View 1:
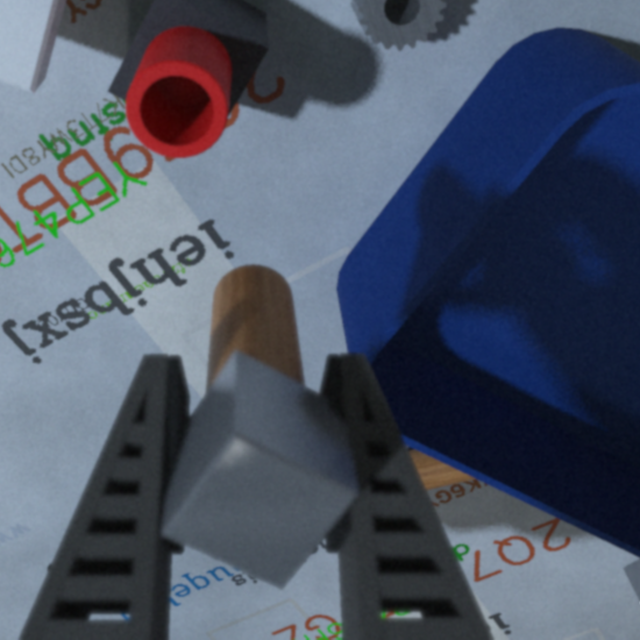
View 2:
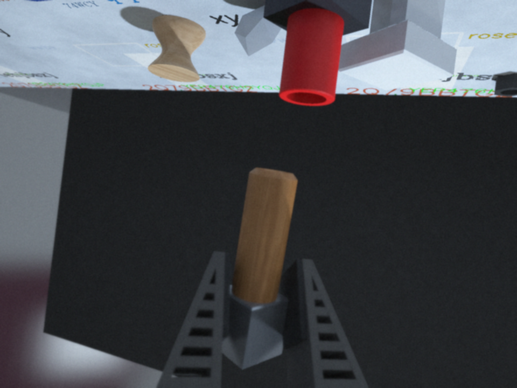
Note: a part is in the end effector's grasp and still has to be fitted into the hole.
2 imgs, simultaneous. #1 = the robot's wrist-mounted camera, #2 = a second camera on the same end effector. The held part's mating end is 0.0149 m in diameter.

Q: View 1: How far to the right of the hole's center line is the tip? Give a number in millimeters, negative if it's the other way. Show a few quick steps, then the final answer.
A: Tip at [252, 297], hole at [176, 111]
Gap along the axis ≈ 31.1 mm
Pushed straight in, it lands at [252, 220]
Its miss has a component of 86.1 px to the right
Scale that way ≈ 4.67 px/mm
Offset = 86.1 / 4.67 = 18.4 mm
Answer: +18.4

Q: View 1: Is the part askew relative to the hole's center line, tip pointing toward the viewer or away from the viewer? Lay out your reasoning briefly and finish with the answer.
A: Tip at [252, 297]
50 mm back along its center line: [258, 469]
If it were straight, that would be at [253, 506]
The difference has a component of 35.0 px toward the viewer
At about 5.69 px/mm, that's 35.0 / 5.69 = 6.2 mm
Its rear end leans asin(6.2 / 50) = 7° that way, so its tip points away from the viewer
Answer: Away

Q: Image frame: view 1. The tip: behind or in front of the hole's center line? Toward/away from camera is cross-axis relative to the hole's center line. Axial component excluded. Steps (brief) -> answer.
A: View 1: tip at [252, 297], hole at [176, 111]
View 2: tip at [274, 171], hole at [306, 98]
Let g be the gap along the axis, d the offset away from view 1's camera, and s the offset to the right in view 1
s ≈ 18.4 mm
In view 1 it looks 29.7 mm out along the axis: 0.34 g + 0.93 d - 0.15 s = 29.7
In view 2 it looks 22.2 mm out along the axis: 0.96 g - 0.24 d - 0.11 s = 22.2
Solving: g = 31.1 mm, d = 23.5 mm
Answer: Behind
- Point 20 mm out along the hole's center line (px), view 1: [167, 148]
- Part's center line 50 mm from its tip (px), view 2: [249, 324]
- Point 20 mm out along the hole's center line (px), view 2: [300, 150]
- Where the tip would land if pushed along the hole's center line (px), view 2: [286, 69]

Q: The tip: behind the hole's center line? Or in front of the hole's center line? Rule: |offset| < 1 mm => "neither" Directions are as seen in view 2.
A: In front

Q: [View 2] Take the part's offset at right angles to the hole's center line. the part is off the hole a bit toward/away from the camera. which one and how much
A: toward, 28.9 mm
